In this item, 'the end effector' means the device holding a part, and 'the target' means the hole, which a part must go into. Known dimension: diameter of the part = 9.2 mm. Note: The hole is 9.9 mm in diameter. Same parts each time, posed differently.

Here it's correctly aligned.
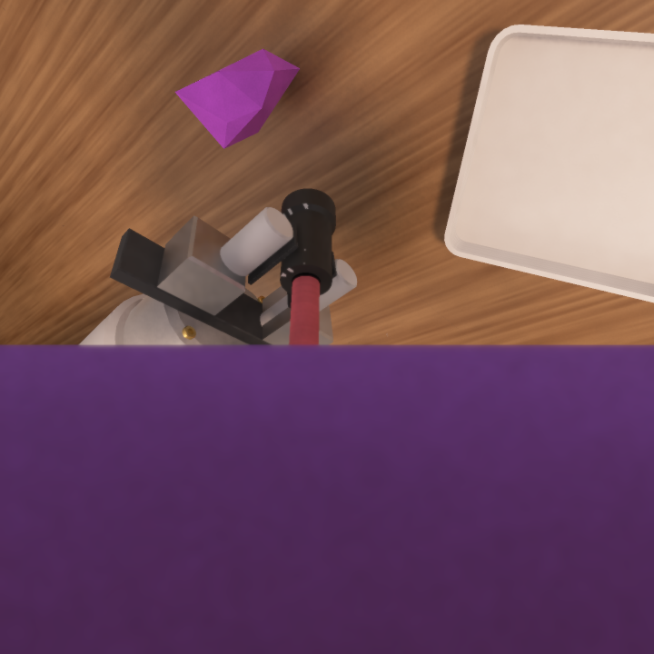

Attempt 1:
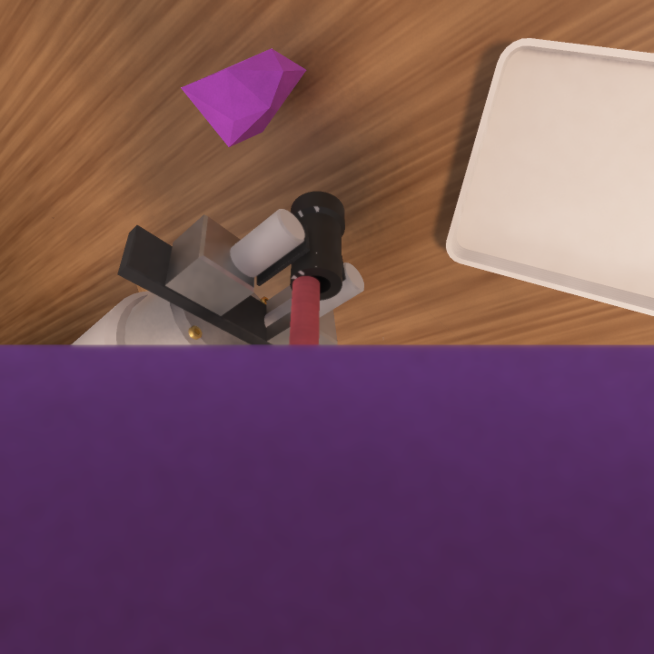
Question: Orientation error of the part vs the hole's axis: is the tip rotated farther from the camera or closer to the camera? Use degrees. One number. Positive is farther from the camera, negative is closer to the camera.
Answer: 0

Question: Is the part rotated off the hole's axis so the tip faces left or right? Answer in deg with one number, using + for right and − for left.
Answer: 0

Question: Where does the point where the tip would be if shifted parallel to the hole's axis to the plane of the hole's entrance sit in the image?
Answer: (306, 284)
